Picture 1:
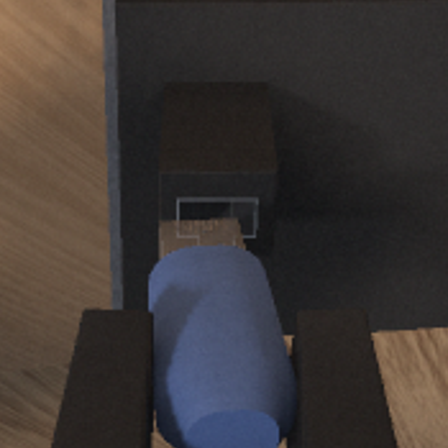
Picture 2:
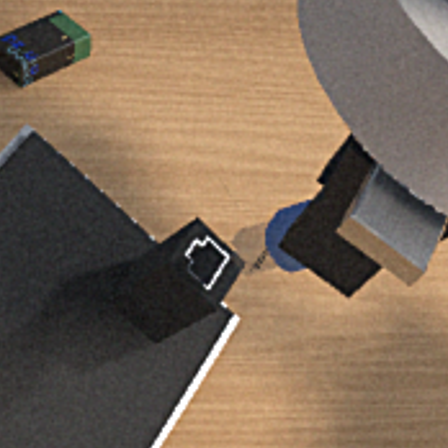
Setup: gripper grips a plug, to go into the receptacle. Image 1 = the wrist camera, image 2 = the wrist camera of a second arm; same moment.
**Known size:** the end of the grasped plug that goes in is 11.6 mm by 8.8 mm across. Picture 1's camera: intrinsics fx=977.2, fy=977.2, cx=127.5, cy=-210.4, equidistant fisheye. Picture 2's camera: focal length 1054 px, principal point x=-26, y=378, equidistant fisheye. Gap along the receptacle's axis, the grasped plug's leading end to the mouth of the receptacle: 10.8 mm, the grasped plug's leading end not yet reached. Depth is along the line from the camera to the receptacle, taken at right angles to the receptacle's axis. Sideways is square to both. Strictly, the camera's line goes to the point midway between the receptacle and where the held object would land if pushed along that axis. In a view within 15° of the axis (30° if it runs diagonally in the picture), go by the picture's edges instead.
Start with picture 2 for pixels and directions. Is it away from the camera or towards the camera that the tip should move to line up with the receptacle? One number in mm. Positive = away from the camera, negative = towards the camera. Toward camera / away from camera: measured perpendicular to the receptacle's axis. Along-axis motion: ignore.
-4.1

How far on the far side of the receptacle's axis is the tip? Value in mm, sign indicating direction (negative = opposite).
4.1

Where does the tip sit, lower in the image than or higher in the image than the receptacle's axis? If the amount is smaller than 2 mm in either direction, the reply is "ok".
lower

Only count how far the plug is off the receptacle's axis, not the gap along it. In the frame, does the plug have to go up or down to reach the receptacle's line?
It has to go up in the frame.
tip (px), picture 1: x=198, y=238
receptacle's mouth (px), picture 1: x=217, y=218
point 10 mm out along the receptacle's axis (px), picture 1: x=217, y=255
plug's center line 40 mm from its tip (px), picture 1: x=224, y=393
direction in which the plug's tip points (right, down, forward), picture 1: [-0.01, -0.03, 1.00]
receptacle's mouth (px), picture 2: x=207, y=262
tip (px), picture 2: x=247, y=251
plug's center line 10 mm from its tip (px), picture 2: x=273, y=244
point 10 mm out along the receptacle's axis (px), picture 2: x=229, y=249
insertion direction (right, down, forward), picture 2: [-0.38, 0.26, 0.89]
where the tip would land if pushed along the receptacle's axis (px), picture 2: x=223, y=265
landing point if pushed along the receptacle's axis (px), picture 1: x=199, y=198

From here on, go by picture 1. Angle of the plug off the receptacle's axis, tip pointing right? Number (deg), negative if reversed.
-4.8
